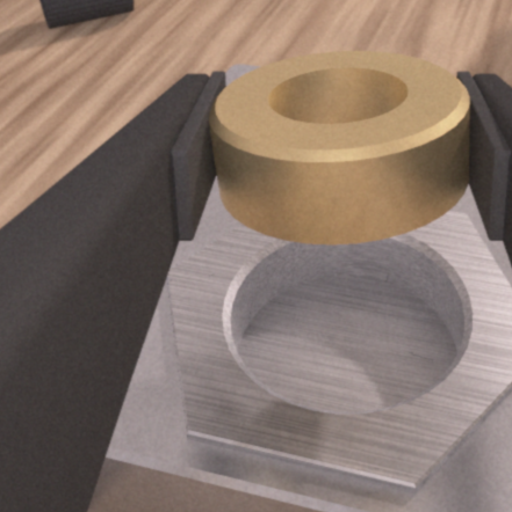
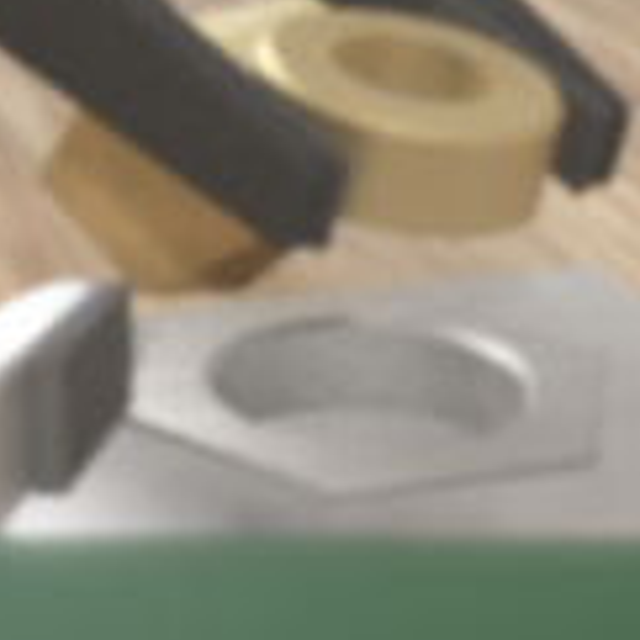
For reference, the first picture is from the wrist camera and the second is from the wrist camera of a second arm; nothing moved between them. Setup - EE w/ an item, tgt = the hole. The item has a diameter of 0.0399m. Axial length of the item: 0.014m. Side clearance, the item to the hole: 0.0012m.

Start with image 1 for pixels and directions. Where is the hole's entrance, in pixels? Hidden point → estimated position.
[347, 305]
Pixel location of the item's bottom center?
[343, 174]
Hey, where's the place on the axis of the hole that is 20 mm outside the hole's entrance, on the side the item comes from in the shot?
[348, 222]
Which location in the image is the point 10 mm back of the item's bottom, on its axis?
[339, 117]
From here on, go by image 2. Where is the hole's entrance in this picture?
[370, 377]
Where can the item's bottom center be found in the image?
[390, 168]
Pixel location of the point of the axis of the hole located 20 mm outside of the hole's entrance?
[377, 236]
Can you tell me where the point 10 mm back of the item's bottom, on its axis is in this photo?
[406, 98]
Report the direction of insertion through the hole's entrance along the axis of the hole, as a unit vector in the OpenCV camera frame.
[-0.07, 0.92, 0.38]
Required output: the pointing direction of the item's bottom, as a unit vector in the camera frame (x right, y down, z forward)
[-0.23, 0.87, 0.44]
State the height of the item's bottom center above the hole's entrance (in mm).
29.5 mm
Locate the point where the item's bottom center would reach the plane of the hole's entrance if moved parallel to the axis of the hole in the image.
[379, 379]
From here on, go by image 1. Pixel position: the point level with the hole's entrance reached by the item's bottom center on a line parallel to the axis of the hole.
[343, 301]
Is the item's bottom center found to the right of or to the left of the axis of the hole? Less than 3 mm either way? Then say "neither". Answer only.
neither
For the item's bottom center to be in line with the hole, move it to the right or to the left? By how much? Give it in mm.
Right, 0.7 mm
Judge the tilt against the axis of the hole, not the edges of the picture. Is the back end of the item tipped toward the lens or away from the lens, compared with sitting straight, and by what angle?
Away from the lens, 9°
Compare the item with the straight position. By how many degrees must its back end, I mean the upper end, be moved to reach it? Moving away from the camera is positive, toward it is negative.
-9°
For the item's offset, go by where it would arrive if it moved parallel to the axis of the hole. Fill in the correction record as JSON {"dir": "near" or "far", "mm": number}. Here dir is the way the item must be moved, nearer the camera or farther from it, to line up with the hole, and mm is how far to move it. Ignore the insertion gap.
{"dir": "near", "mm": 1.1}
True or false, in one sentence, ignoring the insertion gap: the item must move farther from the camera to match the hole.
False, it must not move farther from the camera.
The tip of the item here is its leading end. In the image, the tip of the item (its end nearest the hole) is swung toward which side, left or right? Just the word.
right
